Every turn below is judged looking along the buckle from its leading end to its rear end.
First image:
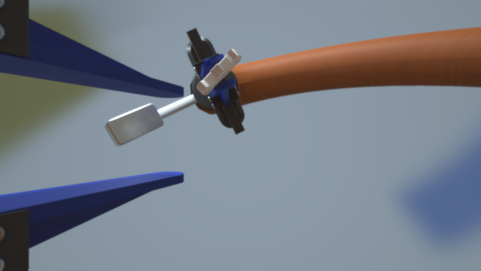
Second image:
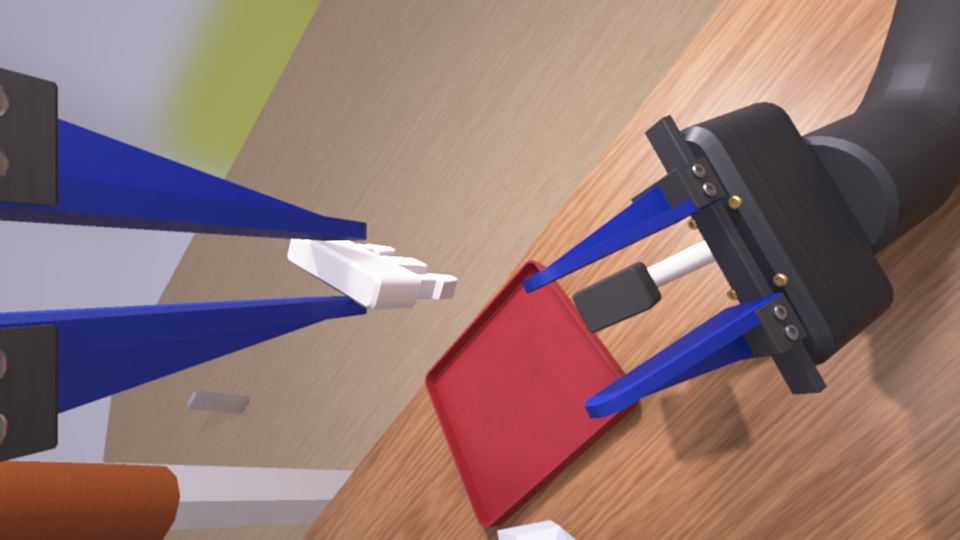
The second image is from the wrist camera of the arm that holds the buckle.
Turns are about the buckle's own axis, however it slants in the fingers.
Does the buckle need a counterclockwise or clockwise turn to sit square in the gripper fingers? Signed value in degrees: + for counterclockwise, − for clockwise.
-19
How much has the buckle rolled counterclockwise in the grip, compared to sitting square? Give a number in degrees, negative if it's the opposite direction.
19
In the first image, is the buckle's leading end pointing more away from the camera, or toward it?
toward
